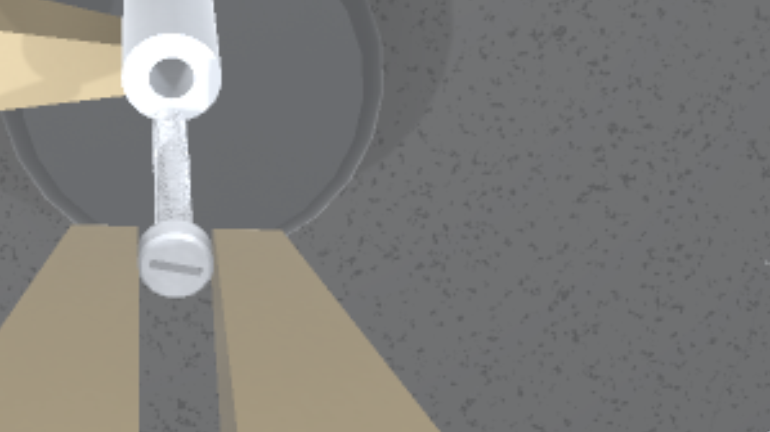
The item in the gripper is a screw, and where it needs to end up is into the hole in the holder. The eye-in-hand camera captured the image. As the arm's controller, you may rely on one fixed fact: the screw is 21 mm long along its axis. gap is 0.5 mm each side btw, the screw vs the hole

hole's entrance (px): (171, 78)
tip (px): (169, 122)
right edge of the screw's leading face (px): (186, 122)
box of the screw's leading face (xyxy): [152, 107, 186, 137]
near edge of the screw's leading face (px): (168, 107)
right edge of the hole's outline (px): (194, 77)
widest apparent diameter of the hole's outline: 46 px
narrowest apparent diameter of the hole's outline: 40 px
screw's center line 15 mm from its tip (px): (173, 221)
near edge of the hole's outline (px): (170, 57)
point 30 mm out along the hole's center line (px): (181, 294)
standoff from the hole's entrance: 0 mm
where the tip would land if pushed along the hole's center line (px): (169, 121)

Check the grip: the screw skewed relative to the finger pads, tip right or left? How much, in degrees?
0 degrees

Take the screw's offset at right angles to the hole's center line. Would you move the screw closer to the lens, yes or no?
Yes

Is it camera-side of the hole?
No.
